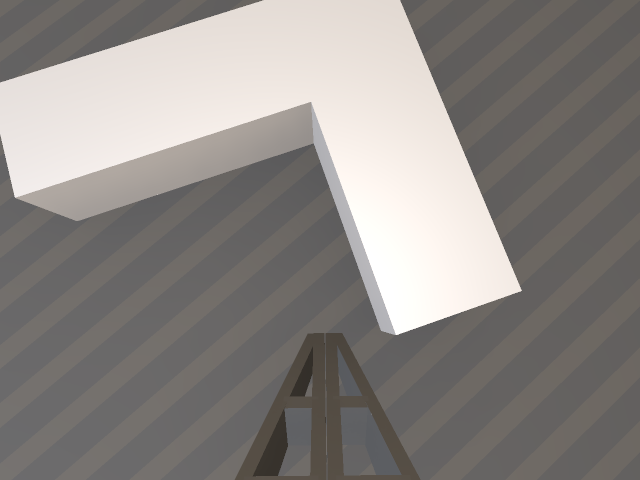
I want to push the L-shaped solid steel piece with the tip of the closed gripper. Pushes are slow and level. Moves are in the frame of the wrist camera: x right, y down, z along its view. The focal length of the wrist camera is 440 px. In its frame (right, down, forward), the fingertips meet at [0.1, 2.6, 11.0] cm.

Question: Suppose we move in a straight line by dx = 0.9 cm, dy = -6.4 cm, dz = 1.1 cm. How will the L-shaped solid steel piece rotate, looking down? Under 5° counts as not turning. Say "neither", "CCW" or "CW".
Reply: CCW

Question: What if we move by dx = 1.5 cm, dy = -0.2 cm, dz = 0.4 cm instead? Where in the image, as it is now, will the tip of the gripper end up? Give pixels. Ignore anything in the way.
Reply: [382, 333]

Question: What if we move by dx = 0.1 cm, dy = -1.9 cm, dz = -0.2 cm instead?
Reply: [328, 267]
